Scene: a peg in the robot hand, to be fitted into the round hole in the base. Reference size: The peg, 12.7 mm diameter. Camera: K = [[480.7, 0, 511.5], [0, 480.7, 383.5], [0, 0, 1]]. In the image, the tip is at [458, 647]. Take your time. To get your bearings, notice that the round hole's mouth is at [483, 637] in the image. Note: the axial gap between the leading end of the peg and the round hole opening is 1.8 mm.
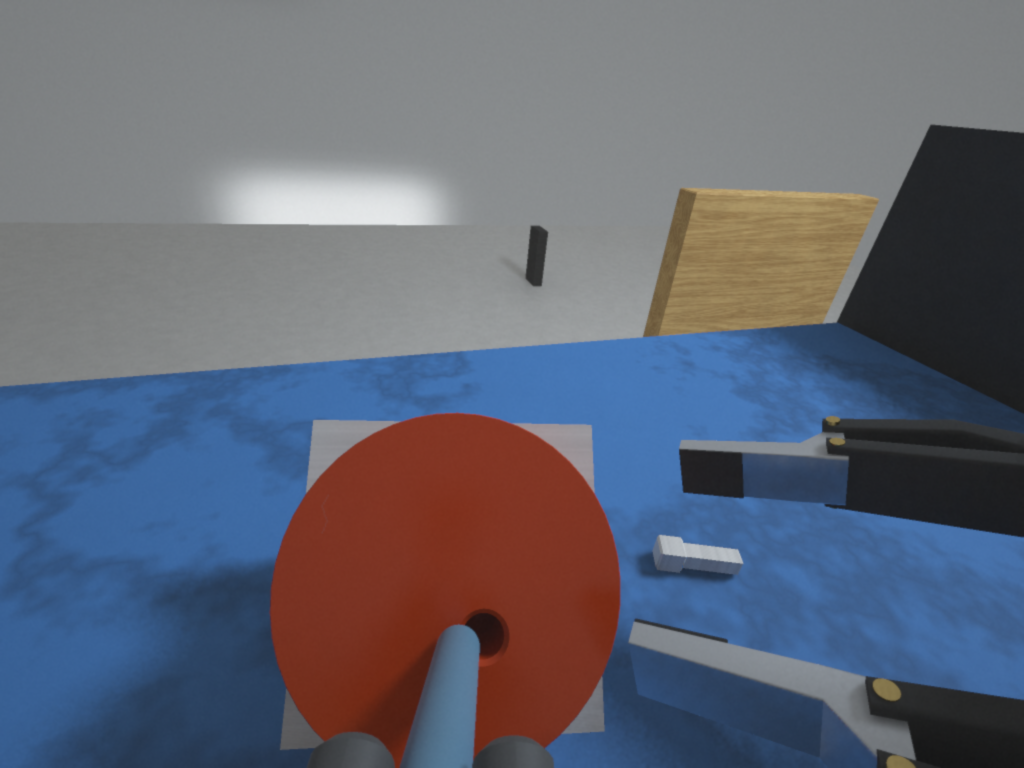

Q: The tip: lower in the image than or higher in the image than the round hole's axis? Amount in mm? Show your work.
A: Tip at [458, 647], round hole at [483, 637]
Gap along the axis ≈ 1.8 mm
Pushed straight in, it lands at [457, 645]
Its miss has a component of 7.9 px down in the image
Scale that way ≈ 3.66 px/mm
Offset = 7.9 / 3.66 = 2.2 mm
Answer: lower, 2.2 mm
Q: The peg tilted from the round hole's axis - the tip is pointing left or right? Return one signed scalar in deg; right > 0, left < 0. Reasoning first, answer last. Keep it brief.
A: Tip at [458, 647]
50 mm back along its center line: [441, 743]
If it were straight, that would be at [460, 720]
The difference has a component of 18.7 px left
At about 5.19 px/mm, that's 18.7 / 5.19 = 3.6 mm
Its tail end leans asin(3.6 / 50) = 4° that way, so its tip points right
Answer: 4
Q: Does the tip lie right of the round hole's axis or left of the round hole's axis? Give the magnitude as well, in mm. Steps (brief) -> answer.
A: Tip at [458, 647], round hole at [483, 637]
Gap along the axis ≈ 1.8 mm
Pushed straight in, it lands at [457, 645]
Its miss has a component of 25.2 px left
Scale that way ≈ 3.34 px/mm
Offset = 25.2 / 3.34 = 7.5 mm
Answer: left, 7.5 mm
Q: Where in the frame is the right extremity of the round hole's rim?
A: [504, 636]
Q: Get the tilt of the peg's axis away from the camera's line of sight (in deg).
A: 19°
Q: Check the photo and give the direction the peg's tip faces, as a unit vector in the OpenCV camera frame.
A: [-0.04, 0.17, 0.98]
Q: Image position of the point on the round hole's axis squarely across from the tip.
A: [483, 638]
